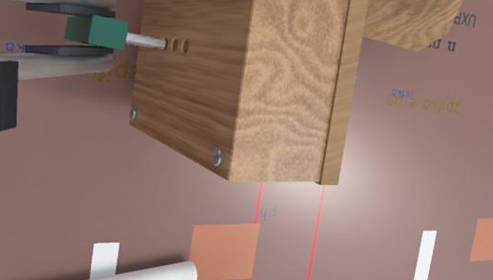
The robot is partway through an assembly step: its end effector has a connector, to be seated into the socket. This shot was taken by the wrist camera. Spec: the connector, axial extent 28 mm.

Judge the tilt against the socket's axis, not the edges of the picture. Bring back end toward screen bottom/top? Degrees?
Toward screen bottom, 4°
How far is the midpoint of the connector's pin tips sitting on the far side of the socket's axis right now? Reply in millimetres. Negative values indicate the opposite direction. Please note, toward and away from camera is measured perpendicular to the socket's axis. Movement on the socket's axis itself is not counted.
7.0
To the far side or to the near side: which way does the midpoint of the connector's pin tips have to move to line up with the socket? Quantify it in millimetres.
7.0 mm to the near side
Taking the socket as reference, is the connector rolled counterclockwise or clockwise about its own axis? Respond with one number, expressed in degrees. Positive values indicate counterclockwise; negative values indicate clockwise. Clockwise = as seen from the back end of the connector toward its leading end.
1
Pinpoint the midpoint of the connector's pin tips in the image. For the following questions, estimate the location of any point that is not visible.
(149, 42)
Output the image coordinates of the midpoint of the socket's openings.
(169, 44)
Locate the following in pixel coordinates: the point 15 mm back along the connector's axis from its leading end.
(111, 35)
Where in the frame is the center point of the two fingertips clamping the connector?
(99, 31)
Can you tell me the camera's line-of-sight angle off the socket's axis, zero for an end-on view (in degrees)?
64
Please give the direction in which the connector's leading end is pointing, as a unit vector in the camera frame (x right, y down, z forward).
[0.91, 0.14, 0.39]
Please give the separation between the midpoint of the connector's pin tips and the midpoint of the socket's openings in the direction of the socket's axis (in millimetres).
4.5
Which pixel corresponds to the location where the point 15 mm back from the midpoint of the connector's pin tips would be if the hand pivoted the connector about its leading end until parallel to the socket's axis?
(111, 38)
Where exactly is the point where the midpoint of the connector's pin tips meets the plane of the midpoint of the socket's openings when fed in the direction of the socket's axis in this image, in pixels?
(160, 44)
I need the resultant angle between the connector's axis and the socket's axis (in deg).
4
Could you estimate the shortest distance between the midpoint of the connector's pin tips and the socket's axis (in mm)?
7.1
